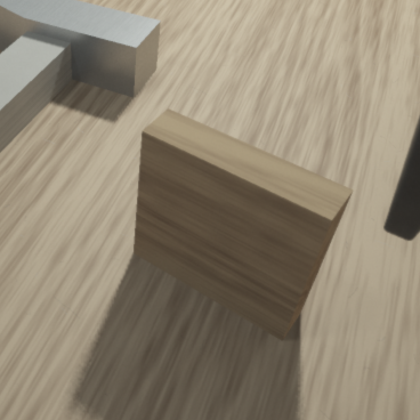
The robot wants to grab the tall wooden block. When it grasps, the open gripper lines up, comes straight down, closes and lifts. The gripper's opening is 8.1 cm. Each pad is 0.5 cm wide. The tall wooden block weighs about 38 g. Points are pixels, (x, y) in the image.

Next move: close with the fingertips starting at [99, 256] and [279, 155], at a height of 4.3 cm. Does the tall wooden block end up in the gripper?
Yes.
